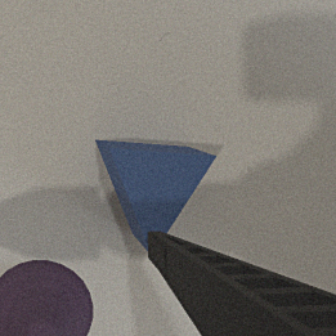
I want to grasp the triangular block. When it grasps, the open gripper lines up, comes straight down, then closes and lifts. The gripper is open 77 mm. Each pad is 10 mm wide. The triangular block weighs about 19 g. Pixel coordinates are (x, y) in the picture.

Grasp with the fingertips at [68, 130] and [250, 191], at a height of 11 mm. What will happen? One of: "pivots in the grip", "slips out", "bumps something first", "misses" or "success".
success
